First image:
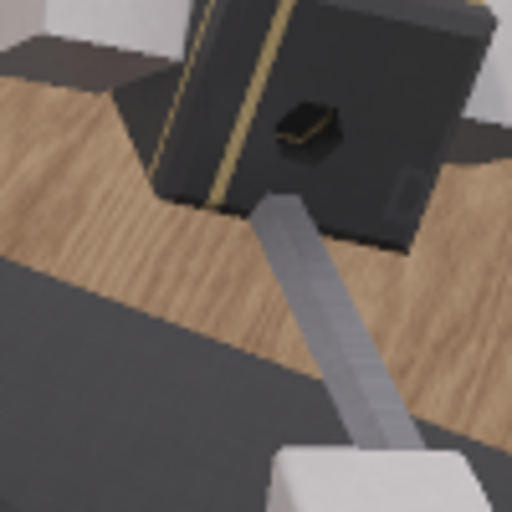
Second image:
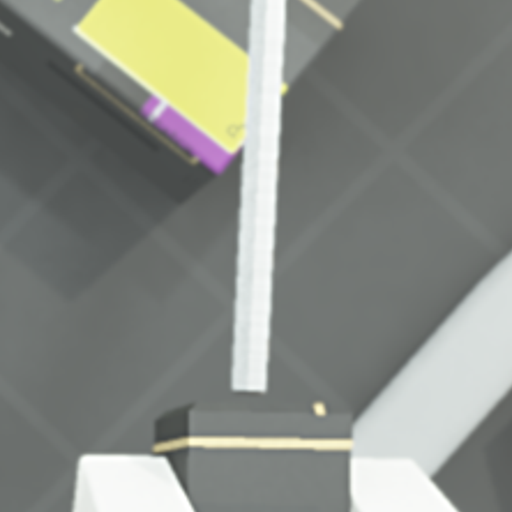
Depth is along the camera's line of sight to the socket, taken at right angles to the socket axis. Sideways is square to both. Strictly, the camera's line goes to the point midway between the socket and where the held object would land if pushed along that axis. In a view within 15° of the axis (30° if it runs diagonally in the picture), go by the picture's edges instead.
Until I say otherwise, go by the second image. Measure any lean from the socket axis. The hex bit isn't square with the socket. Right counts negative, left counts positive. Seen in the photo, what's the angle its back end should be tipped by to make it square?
2°
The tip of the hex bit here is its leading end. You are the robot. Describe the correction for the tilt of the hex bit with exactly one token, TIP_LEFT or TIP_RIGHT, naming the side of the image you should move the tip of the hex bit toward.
TIP_RIGHT
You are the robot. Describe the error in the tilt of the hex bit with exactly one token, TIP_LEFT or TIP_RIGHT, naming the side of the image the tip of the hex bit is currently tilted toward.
TIP_LEFT
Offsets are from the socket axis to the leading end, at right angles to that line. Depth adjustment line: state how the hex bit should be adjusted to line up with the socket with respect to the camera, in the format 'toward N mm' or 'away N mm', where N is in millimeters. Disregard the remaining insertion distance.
toward 4 mm
